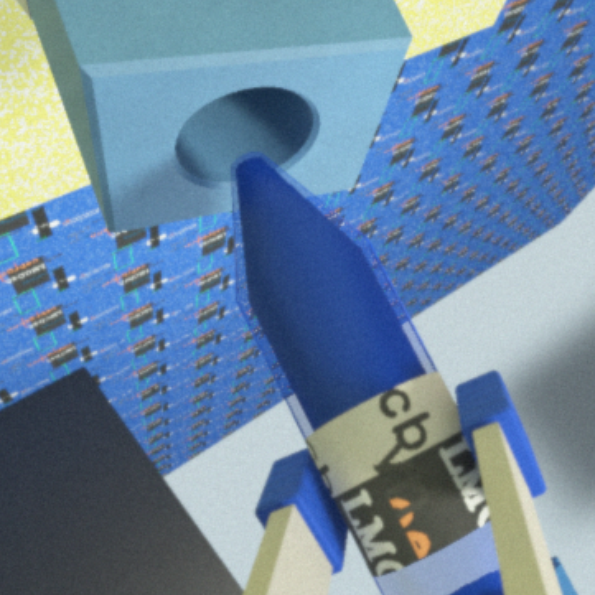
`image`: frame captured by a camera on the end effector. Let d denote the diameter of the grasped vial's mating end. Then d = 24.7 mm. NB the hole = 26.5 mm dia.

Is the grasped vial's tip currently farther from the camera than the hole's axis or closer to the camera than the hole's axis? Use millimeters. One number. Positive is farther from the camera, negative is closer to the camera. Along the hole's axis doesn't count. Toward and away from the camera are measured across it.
-7.2

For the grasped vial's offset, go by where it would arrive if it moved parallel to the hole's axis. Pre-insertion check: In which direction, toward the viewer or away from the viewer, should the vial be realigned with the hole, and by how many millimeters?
Away from the viewer, 7.2 mm

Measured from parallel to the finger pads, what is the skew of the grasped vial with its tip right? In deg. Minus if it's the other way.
-5.5

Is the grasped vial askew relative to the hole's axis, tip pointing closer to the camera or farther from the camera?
Closer

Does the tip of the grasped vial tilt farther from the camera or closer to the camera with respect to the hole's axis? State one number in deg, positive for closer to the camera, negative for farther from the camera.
5.1

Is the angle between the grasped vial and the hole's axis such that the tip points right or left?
Left

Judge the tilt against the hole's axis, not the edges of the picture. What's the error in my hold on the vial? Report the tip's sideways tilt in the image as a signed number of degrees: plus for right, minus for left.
-4.2°
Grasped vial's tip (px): (247, 162)
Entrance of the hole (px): (248, 142)
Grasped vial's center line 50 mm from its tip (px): (379, 419)
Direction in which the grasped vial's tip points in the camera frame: [-0.46, -0.88, 0.11]
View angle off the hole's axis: 55.6°
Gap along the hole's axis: 8.5 mm
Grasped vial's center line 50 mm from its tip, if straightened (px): (357, 425)
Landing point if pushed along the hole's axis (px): (230, 122)
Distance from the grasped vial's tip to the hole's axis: 7.3 mm
